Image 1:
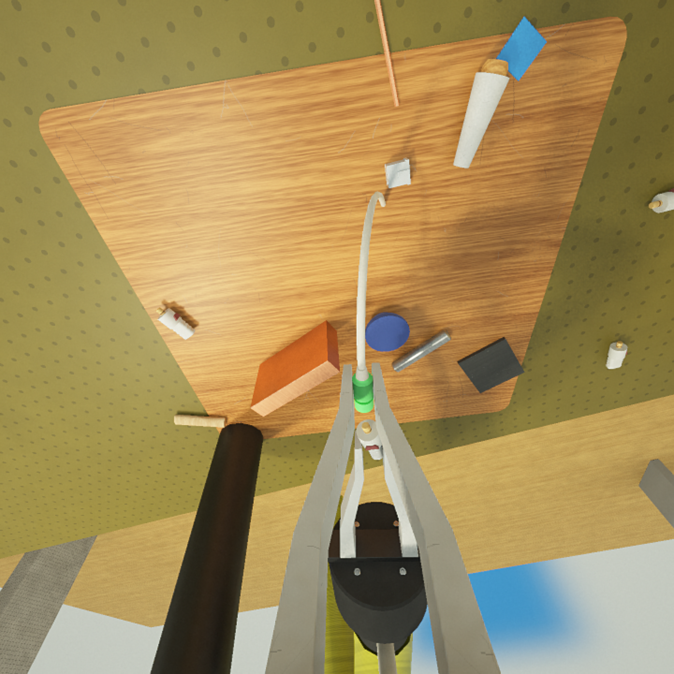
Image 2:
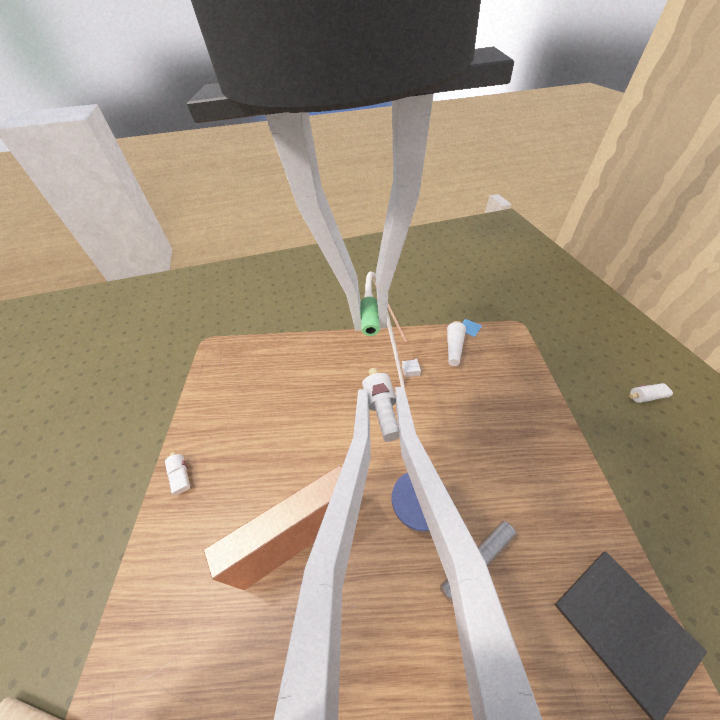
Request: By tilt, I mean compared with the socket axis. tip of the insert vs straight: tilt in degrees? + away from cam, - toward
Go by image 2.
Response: -5°

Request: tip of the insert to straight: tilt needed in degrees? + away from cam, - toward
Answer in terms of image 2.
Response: +5°

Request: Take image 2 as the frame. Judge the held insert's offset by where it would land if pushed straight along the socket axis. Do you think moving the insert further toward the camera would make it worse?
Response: No

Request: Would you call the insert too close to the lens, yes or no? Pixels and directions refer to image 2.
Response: No

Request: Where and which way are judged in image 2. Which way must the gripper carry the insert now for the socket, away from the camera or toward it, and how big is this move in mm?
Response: Toward the camera, 3.2 mm.

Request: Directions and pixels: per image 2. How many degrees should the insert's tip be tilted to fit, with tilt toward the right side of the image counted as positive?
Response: 11°
